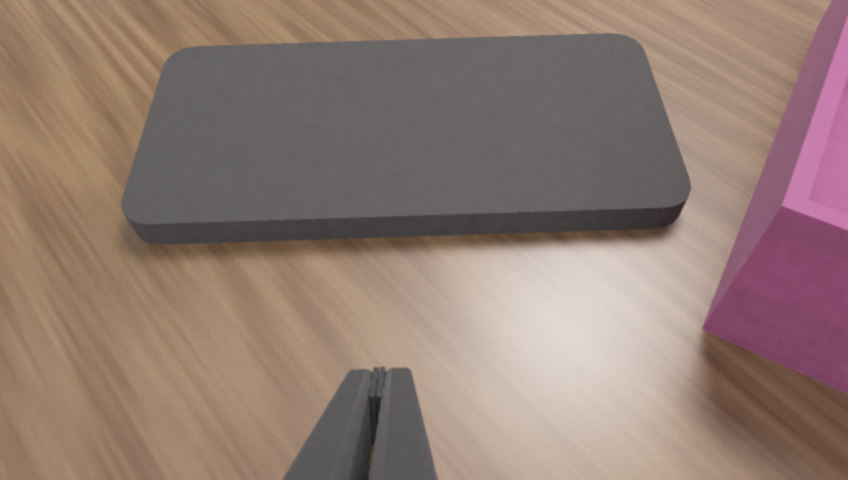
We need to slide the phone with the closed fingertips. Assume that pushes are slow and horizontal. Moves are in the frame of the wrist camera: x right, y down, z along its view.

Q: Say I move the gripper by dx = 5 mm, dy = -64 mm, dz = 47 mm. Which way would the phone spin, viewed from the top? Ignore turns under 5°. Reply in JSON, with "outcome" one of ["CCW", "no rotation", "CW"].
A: {"outcome": "no rotation"}

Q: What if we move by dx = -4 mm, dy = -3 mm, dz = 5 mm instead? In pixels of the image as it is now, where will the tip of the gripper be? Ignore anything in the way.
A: (365, 371)

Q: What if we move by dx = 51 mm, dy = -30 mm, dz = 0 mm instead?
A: (600, 262)
